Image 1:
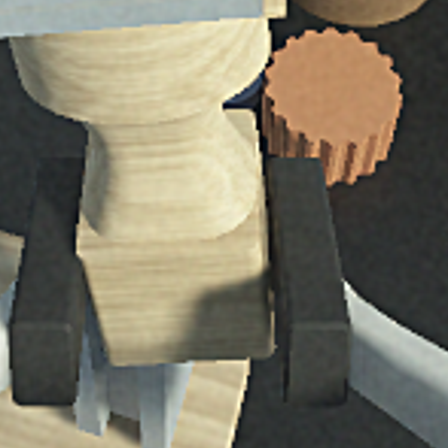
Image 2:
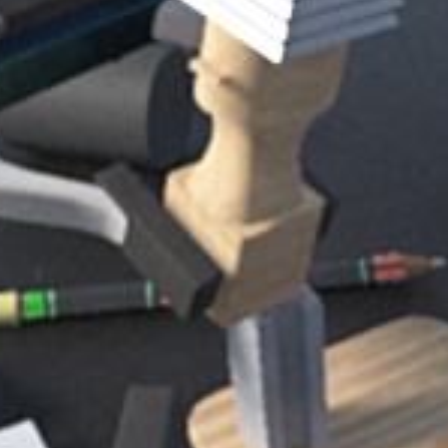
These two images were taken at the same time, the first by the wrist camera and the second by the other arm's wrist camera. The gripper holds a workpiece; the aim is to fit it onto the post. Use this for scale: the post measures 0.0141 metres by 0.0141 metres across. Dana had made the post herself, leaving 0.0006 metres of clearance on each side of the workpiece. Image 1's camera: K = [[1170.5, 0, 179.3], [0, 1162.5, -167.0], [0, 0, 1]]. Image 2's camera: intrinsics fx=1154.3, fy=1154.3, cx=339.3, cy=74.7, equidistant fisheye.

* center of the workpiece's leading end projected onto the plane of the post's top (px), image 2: (231, 303)
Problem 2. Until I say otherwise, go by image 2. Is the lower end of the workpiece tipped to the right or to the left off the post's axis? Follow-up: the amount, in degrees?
13° left
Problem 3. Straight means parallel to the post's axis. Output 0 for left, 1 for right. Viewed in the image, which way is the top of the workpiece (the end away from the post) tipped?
1
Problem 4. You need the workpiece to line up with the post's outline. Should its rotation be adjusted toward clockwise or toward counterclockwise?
It should be adjusted toward clockwise.
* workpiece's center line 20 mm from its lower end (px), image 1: (170, 184)
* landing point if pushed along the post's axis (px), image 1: (191, 306)
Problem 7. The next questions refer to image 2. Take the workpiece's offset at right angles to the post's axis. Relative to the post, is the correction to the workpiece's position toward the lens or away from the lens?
Away from the lens
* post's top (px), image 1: (128, 288)
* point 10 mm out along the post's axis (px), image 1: (125, 254)
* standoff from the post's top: 0.006 m
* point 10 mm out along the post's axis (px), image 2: (267, 245)
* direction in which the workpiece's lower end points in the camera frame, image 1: [0.13, 0.82, 0.55]
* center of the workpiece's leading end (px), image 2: (228, 279)
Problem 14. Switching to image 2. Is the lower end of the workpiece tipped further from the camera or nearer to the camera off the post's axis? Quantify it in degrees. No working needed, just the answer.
4° further
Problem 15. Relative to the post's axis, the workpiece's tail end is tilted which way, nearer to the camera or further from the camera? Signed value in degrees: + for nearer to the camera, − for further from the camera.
4
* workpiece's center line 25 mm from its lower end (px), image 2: (251, 169)
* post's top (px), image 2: (271, 288)
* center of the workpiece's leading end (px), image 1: (191, 288)
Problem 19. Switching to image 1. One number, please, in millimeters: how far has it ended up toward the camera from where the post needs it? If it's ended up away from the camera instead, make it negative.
+3 mm
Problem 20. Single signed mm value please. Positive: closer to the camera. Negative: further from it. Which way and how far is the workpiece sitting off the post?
3
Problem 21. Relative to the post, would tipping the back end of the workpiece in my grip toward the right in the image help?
Yes
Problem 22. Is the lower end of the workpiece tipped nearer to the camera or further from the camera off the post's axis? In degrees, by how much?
12° nearer
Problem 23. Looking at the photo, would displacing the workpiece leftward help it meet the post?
Yes
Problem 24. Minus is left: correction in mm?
-8 mm
